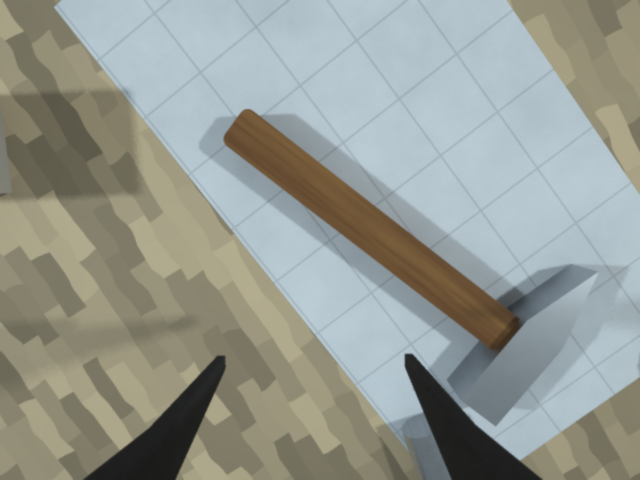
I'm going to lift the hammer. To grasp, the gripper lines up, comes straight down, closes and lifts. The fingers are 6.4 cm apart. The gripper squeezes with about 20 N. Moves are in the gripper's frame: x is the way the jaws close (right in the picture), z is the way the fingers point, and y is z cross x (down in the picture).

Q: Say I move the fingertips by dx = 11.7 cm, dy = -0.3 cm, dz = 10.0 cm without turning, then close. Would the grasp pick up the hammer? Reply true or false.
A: false
